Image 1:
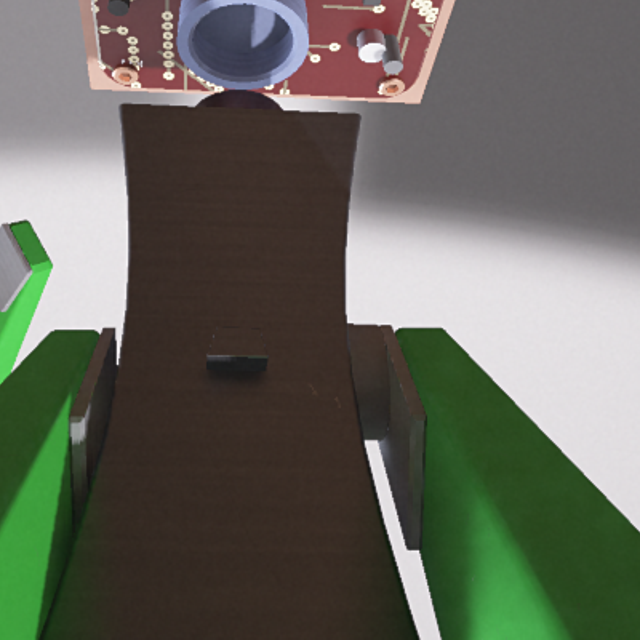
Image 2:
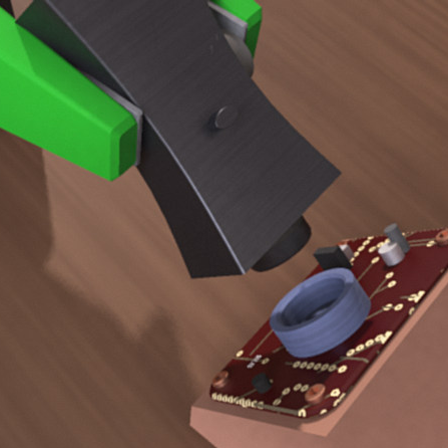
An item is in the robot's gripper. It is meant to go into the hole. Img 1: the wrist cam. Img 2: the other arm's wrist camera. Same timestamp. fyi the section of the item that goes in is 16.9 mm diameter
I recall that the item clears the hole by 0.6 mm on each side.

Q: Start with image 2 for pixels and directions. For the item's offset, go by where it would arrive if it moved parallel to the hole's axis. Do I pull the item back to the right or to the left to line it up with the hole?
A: left
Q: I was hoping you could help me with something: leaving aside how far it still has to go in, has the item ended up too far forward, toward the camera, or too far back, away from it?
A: forward
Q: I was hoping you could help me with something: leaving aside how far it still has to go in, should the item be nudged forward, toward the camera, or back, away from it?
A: back
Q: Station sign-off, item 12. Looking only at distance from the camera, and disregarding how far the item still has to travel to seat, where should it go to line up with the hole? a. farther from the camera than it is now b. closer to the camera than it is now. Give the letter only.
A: a
